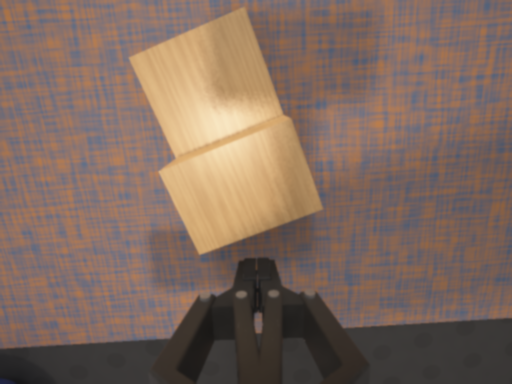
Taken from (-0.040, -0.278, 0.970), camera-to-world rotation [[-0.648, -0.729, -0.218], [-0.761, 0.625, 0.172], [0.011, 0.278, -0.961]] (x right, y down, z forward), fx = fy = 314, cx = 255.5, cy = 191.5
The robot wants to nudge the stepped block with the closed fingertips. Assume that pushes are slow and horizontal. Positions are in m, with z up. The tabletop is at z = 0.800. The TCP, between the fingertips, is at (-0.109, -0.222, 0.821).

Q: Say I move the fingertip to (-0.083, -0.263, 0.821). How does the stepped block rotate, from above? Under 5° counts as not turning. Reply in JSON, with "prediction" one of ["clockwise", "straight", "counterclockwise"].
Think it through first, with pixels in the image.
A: The push goes from (257, 273) to (286, 190).
In the image, it goes mostly up.
The center of mass is at (234, 153).
The push's line passes right of the center of mass.
Pushing up, right of the center of mass, turns it counterclockwise.
Answer: {"prediction": "counterclockwise"}

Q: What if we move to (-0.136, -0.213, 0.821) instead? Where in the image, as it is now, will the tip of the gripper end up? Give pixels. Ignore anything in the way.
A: (276, 315)
